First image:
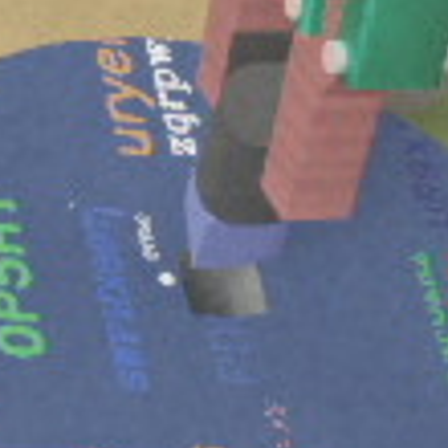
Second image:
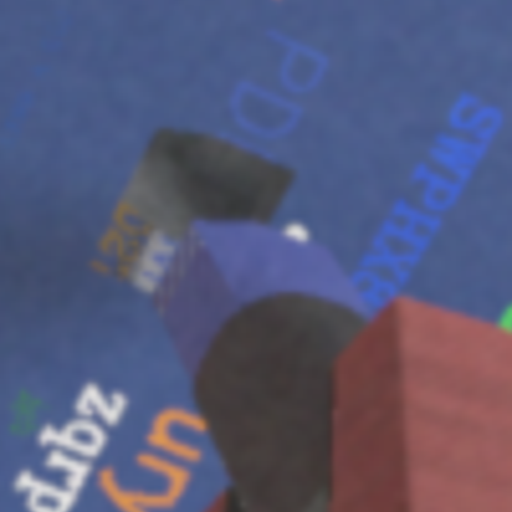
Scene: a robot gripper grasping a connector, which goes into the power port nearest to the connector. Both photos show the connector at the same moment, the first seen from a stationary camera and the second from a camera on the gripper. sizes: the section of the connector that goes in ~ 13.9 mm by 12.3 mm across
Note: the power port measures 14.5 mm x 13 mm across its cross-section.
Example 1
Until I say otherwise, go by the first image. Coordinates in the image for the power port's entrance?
(222, 284)

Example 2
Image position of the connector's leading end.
(231, 232)

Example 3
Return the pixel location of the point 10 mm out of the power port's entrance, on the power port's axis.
(249, 248)

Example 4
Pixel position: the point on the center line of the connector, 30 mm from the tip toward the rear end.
(263, 139)

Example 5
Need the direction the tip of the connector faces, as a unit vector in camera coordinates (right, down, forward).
[-0.28, 0.56, 0.78]

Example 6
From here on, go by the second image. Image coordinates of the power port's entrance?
(205, 193)

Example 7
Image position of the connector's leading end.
(235, 279)

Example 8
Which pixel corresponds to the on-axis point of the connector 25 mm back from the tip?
(320, 427)

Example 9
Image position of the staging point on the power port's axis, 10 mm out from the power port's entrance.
(194, 241)

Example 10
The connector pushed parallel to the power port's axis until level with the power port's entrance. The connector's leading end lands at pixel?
(245, 214)

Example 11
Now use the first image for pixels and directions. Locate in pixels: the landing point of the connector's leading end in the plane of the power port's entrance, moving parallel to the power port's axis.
(196, 281)

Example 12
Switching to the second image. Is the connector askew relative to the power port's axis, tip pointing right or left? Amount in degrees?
left, 21°

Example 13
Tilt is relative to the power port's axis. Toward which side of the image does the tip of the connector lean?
Left

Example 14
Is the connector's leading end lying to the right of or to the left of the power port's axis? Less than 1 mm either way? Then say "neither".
right

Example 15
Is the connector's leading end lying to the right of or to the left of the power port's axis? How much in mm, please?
right, 4.4 mm

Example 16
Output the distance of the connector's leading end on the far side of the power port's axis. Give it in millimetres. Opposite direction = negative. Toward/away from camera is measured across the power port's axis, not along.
1.6

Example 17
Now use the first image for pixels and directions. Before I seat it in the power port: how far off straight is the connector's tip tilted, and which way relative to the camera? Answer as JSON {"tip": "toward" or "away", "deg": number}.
{"tip": "away", "deg": 19}

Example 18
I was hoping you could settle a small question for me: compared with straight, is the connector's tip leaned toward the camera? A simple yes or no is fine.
No
